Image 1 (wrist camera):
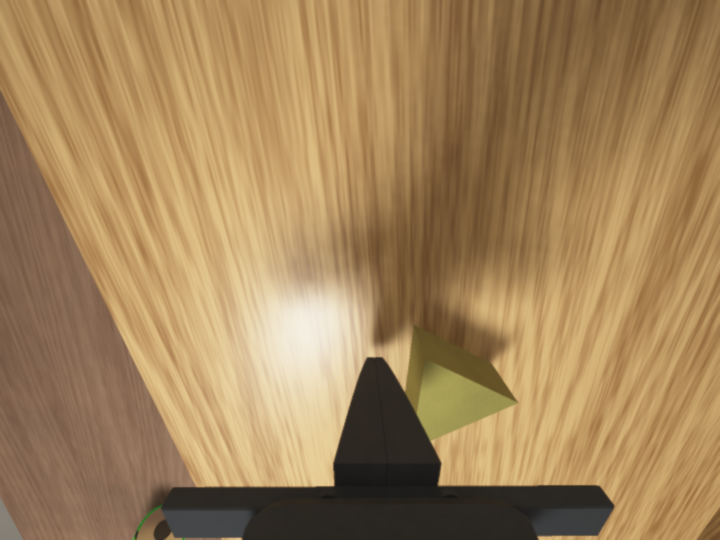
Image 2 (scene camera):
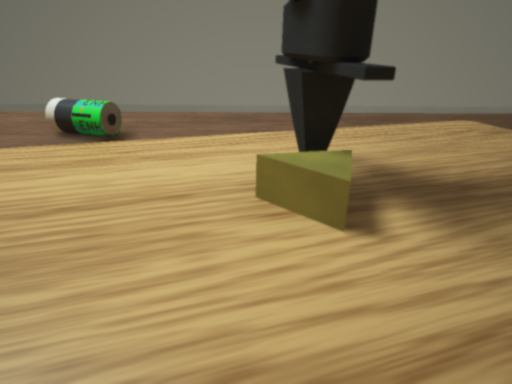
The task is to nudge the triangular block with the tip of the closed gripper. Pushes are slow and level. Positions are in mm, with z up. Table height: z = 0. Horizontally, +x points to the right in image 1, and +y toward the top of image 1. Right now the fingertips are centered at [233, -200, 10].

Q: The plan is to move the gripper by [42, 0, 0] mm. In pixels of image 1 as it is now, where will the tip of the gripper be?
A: [452, 362]

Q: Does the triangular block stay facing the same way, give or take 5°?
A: No.
